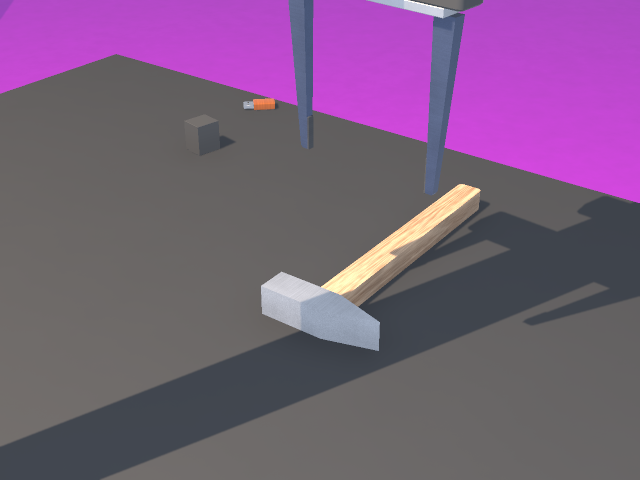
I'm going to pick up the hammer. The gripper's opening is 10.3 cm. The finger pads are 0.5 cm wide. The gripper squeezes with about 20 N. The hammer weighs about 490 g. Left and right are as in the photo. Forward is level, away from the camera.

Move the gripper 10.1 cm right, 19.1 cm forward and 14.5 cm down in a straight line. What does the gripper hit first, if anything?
The table
